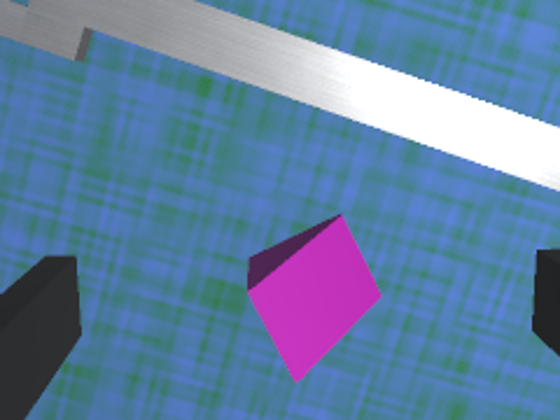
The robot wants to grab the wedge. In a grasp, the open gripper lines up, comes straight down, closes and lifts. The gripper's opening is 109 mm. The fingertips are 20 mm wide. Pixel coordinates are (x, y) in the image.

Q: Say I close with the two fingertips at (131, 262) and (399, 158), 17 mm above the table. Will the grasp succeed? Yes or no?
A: No
